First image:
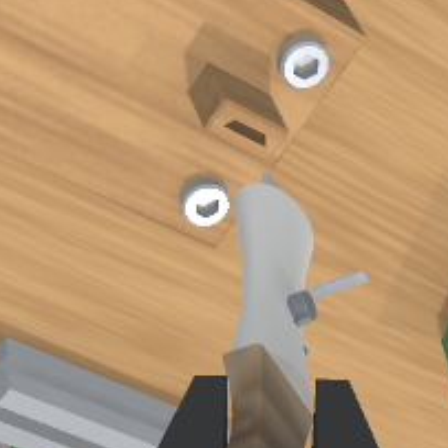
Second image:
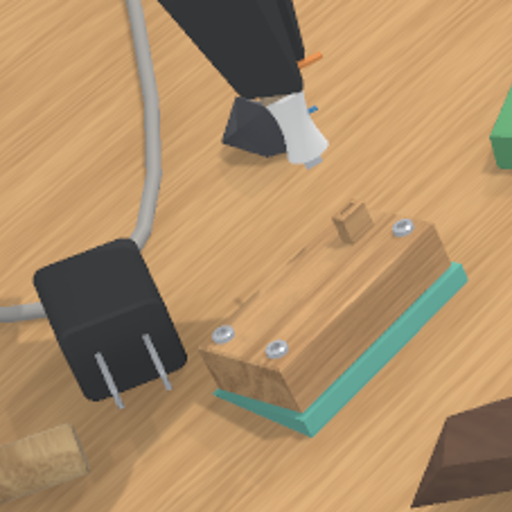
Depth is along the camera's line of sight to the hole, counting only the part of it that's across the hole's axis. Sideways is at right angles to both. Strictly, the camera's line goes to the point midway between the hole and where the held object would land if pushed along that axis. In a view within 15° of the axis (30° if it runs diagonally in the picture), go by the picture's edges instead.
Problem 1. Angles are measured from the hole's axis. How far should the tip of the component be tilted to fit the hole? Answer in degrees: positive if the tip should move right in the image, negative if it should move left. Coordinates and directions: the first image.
-17.3°

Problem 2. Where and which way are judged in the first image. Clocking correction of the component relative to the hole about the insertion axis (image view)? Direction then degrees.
CCW 27.2 deg

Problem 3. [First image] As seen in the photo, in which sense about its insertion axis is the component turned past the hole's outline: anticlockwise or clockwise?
clockwise

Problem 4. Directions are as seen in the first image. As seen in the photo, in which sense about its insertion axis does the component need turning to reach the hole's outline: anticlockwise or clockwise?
anticlockwise

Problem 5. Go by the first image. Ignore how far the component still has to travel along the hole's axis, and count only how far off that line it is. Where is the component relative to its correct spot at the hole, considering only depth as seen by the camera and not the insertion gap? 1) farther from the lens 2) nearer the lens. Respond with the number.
2
